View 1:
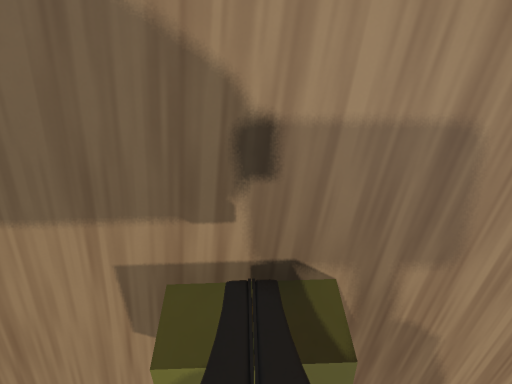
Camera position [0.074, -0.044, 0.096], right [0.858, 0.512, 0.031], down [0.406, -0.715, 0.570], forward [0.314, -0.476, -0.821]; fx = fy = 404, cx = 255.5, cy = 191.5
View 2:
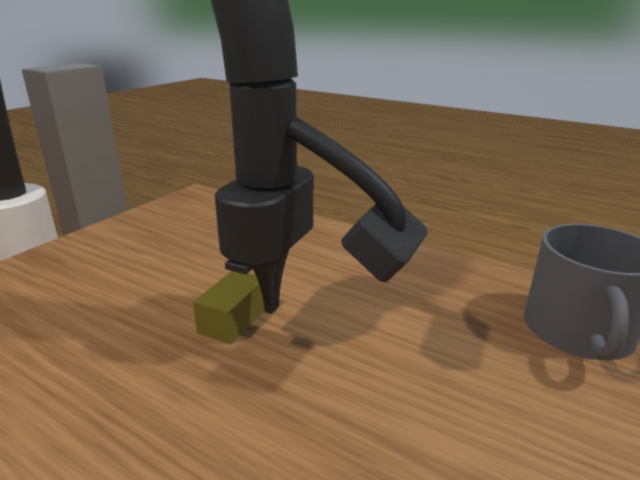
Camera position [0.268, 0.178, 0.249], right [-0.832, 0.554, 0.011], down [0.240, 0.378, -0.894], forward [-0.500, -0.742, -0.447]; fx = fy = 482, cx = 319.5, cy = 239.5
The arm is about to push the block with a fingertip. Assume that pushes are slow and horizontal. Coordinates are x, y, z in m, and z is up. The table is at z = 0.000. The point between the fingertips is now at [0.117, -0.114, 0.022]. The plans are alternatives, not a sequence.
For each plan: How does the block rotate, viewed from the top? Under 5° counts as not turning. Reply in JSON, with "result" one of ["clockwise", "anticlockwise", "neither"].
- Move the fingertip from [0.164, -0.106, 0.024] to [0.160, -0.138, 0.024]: {"result": "clockwise"}
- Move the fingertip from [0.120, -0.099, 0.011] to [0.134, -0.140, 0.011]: {"result": "neither"}
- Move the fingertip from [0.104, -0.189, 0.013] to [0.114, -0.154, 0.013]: {"result": "clockwise"}
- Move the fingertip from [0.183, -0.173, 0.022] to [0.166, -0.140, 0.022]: {"result": "anticlockwise"}
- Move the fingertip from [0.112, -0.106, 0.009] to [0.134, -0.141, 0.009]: {"result": "neither"}
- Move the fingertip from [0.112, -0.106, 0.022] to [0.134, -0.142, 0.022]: {"result": "neither"}
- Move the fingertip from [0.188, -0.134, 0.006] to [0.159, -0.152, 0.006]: {"result": "clockwise"}
